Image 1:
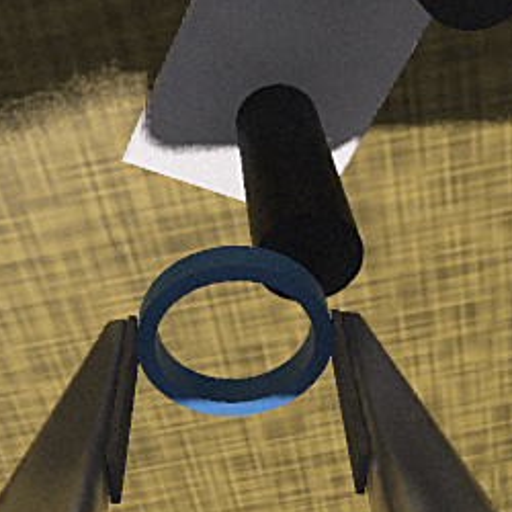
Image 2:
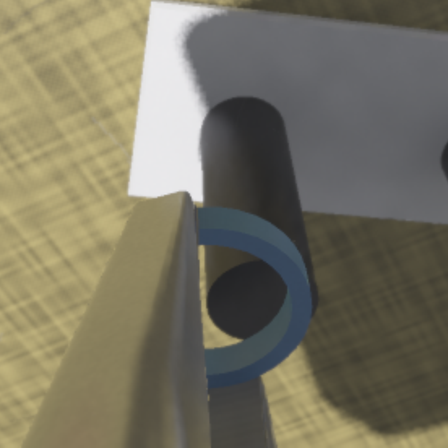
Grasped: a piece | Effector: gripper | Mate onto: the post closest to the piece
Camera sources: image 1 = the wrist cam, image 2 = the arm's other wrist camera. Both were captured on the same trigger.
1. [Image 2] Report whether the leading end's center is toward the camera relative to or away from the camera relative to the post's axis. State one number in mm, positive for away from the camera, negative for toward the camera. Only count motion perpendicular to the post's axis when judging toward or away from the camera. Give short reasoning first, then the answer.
Image 2: leading end at [205, 287], post at [262, 302]
Image 1: leading end at [234, 321], post at [309, 258]
Let g be the gap along the axis, d the offset away from image 2's camera, and s the offset to the right in image 2
s ≈ -9.3 mm
In image 2 it looks -3.1 mm out along the axis: 0.73 g + 0.68 d + 0.03 s = -3.1
In image 1 it looks -15.0 mm across the axis (right is positive): 0.91 d + 0.42 s = -15.0
Solving: g = 7.5 mm, d = -12.2 mm
So: -12.2
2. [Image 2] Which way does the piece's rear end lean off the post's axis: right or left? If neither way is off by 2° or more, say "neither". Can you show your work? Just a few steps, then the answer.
Leading end at [205, 287]
10 mm back along its center line: [207, 337]
If it were straight, that would be at [207, 339]
The difference has a component of 0.3 px right
At about 6.79 px/mm, that's 0.3 / 6.79 = 0.0 mm
Its rear end leans asin(0.0 / 10) = 0° that way
So: neither
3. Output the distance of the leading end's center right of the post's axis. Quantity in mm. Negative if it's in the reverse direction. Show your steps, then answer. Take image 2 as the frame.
Leading end at [205, 287], post at [262, 302]
Gap along the axis ≈ 7.5 mm
Pushed straight on, it lands at [204, 253]
Its miss has a component of 54.3 px left
Scale that way ≈ 5.86 px/mm
Offset = 54.3 / 5.86 = 9.3 mm
So: -9.3
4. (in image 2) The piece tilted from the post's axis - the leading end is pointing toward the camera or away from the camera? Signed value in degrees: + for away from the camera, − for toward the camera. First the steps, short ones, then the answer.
If it were straight, the piece would be seen about 46° from end-on
It's seen about 44° from end-on
Its rear end leans 46 - 44 = 2° toward the camera, so its leading end points away from the camera
So: +2
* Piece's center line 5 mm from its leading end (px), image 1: [235, 343]
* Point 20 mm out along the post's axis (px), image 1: [329, 344]
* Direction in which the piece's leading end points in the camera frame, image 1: [-0.04, -0.40, 0.91]
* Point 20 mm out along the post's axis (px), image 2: [274, 404]
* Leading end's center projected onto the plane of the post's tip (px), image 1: [231, 291]
